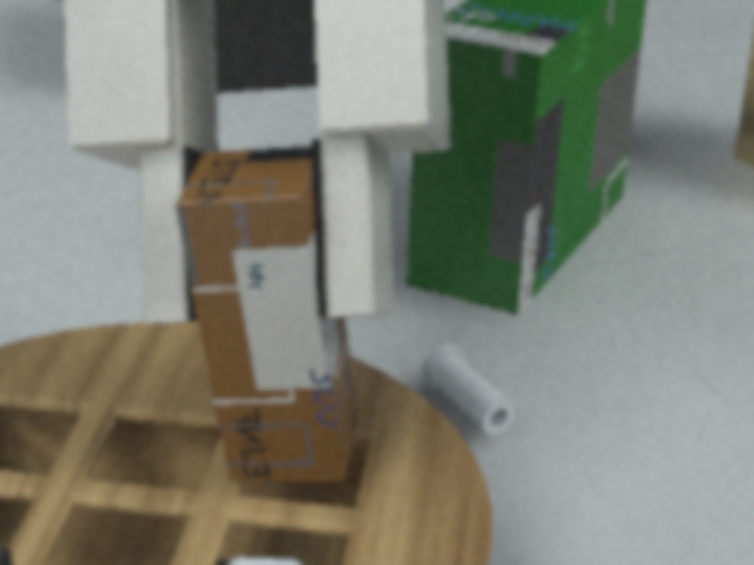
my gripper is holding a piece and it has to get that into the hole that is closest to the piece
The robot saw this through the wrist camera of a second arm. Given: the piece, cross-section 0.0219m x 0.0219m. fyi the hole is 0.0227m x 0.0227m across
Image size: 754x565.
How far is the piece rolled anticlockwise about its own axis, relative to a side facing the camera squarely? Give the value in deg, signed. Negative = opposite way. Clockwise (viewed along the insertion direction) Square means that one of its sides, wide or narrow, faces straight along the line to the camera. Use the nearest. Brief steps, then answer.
Across its leading end, its midline runs from (242, 450) to (351, 448)
Square to the camera, that would run from (240, 458) to (352, 439)
So it's rolled about 15° clockwise
Answer: -15

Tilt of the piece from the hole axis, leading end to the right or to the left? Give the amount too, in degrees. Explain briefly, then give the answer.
Leading end at (296, 449)
50 mm back along its center line: (257, 218)
If it were straight, that would be at (297, 217)
The difference has a component of 40.4 px to the left
At about 5.62 px/mm, that's 40.4 / 5.62 = 7.2 mm
Its top leans asin(7.2 / 50) = 8° that way, so its leading end points to the right
Answer: Right, 8°

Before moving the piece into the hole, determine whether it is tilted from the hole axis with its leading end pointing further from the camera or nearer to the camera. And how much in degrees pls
Nearer, 1°

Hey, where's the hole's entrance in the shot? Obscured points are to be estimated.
(306, 463)

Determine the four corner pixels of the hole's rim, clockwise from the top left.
(260, 425), (371, 436), (355, 504), (237, 491)

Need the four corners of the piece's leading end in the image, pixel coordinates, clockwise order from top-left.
(253, 418), (359, 416), (343, 482), (230, 483)

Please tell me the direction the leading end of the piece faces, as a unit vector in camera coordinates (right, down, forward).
[0.14, 0.87, 0.46]

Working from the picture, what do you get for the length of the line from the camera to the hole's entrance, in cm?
28.4 cm

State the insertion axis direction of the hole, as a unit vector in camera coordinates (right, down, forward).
[-0.01, 0.88, 0.48]

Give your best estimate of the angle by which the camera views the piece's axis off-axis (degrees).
56°

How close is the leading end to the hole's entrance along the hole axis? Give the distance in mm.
3.3 mm

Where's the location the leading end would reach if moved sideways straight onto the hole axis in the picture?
(306, 449)

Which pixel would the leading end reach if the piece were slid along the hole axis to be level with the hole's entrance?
(296, 463)
